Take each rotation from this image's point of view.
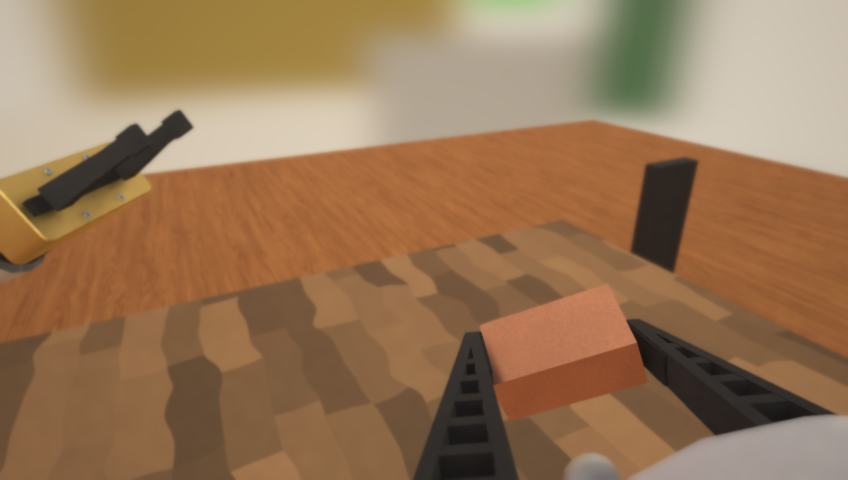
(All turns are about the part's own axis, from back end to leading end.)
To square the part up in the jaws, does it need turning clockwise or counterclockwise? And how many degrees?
clockwise, 19°
